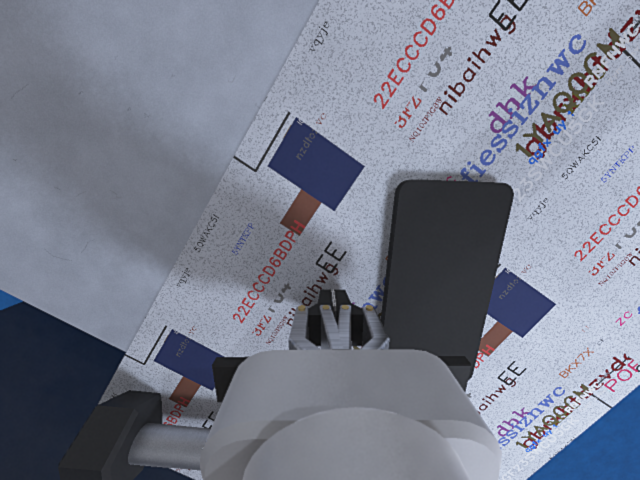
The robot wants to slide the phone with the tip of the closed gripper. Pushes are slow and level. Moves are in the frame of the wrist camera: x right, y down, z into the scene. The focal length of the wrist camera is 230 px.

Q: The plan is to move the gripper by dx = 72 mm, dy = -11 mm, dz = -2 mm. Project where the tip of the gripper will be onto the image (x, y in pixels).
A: (428, 289)

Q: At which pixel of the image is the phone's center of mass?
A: (436, 289)

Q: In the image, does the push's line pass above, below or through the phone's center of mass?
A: Through it

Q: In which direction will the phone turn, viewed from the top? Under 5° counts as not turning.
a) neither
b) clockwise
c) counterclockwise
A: a
